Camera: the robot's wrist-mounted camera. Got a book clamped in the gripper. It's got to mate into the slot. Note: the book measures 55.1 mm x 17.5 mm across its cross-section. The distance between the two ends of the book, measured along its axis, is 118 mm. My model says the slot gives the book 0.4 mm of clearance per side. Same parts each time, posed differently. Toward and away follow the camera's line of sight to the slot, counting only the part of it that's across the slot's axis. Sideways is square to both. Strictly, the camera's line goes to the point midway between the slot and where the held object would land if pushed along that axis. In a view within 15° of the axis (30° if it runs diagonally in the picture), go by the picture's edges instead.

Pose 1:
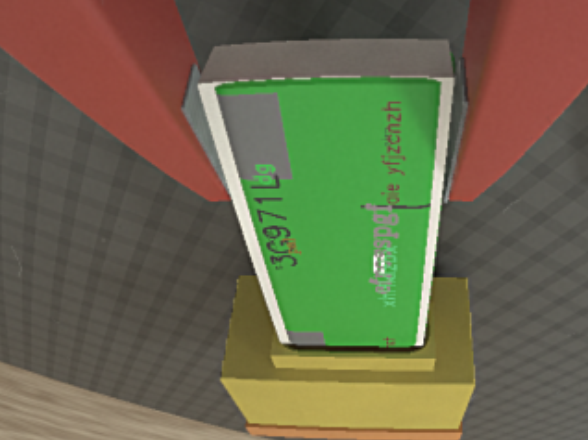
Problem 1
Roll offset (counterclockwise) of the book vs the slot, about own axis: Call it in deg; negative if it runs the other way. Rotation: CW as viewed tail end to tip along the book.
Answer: 0
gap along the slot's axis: 1.3 mm

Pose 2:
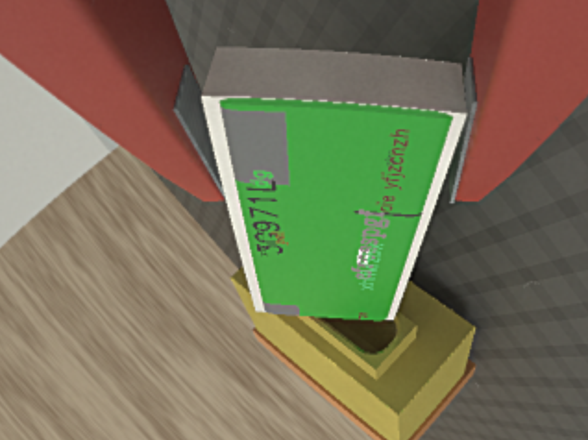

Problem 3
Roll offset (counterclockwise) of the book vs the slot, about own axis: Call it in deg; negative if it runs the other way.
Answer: +40
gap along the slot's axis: 8.7 mm

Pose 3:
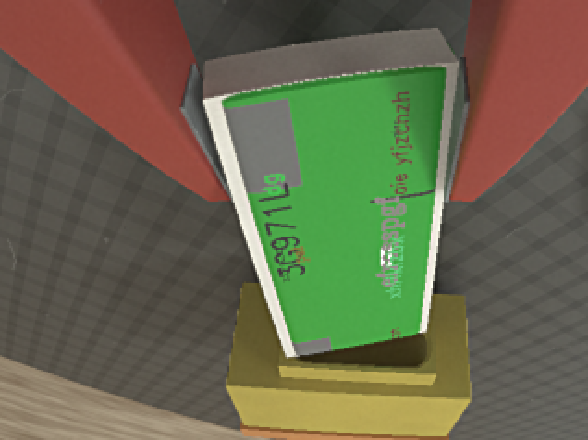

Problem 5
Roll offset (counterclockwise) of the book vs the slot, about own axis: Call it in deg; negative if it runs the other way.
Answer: +13
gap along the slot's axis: 11.3 mm

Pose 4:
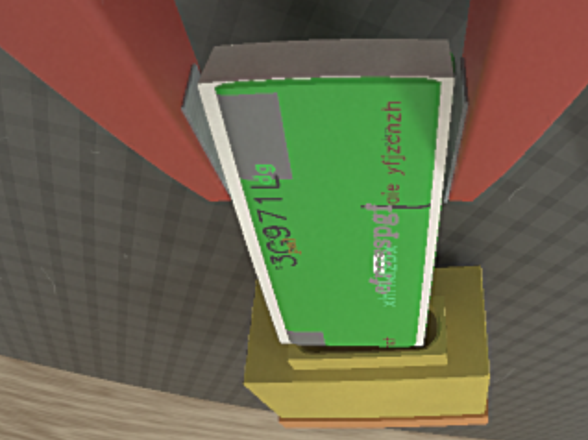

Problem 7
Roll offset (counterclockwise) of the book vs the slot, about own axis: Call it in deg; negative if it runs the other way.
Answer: 0
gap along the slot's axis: 5.0 mm

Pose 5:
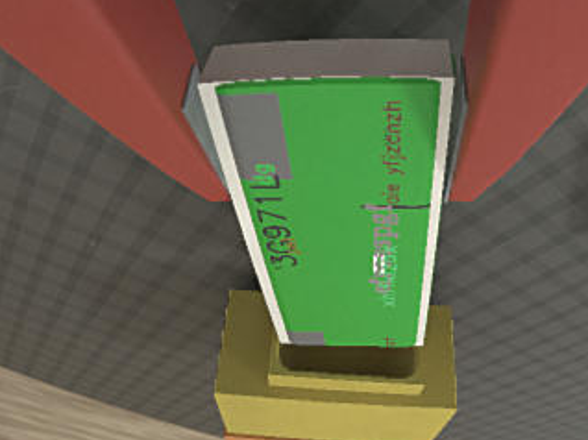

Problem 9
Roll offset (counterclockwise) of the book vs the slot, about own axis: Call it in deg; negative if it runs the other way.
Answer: -1
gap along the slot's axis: 14.5 mm
